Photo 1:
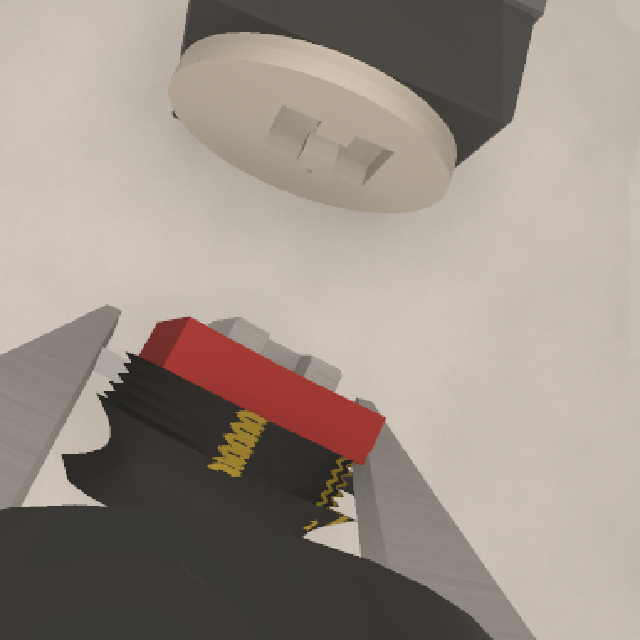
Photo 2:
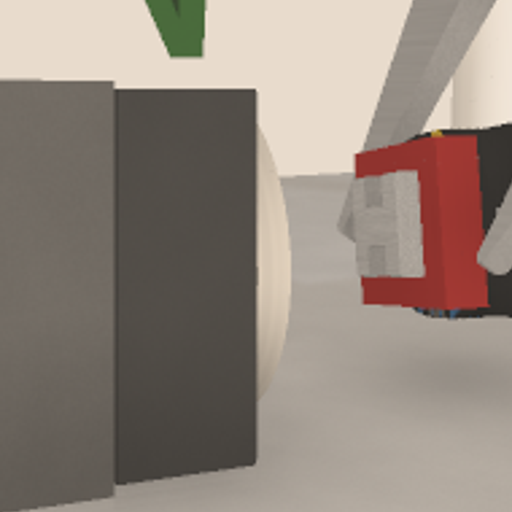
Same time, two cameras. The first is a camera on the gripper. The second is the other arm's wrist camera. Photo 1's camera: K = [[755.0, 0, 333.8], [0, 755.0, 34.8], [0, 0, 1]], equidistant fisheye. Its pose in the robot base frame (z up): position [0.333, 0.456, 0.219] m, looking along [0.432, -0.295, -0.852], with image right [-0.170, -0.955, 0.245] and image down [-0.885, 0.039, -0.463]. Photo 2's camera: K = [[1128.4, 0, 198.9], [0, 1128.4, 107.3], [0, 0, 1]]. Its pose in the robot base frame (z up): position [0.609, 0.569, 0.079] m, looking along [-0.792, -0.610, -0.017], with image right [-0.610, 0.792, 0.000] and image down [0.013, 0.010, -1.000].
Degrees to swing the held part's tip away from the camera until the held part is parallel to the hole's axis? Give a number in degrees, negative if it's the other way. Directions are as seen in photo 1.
0

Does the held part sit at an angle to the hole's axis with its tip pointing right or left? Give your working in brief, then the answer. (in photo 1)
Tip at [273, 344]
30 mm back along its center line: [216, 457]
If it were straight, that would be at [228, 463]
The difference has a component of 13.7 px left
At about 4.48 px/mm, that's 13.7 / 4.48 = 3.1 mm
Its rear end leans asin(3.1 / 30) = 6° that way, so its tip points right
Answer: Right

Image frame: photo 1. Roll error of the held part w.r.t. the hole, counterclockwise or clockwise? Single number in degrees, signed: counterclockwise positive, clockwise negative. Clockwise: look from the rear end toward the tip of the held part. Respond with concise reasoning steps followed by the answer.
Across its tip, its midline runs from [226, 319] to [320, 368]
Matched to the hole, that would run from [224, 319] to [322, 368]
So it's rolled about 9° clockwise
Answer: -9

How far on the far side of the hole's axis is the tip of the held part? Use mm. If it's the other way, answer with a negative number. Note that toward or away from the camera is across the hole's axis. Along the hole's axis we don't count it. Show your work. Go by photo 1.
Photo 1: tip at [273, 344], hole at [324, 149]
Photo 2: tip at [375, 226], hole at [208, 233]
Let g be the gap along the axis, d the offset away from photo 1's camera, and s the offset to the right in photo 1
s ≈ 5.1 mm
In photo 1 it looks 47.4 mm out along the axis: 0.92 g + 0.39 d - 0.01 s = 47.4
In photo 2 it looks 0.5 mm across the axis (down is positive): 0.97 d - 0.25 s = 0.5
Solving: g = 50.8 mm, d = 1.8 mm
Answer: +1.8

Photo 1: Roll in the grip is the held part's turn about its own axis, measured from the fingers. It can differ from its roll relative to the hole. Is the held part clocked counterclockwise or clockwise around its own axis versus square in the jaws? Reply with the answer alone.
Clockwise

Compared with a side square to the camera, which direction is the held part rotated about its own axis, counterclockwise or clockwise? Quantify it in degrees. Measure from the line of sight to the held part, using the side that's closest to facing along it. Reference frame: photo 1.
Clockwise, 15°
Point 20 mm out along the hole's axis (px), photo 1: [297, 219]
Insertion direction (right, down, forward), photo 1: [0.32, -0.79, 0.52]
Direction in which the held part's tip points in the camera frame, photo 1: [0.41, -0.75, 0.52]
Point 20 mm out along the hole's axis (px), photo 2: [281, 229]
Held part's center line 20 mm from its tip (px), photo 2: [442, 223]
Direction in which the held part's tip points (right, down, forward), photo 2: [-0.95, 0.00, -0.30]
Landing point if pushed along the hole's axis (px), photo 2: [199, 235]
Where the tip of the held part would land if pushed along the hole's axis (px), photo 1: [342, 158]
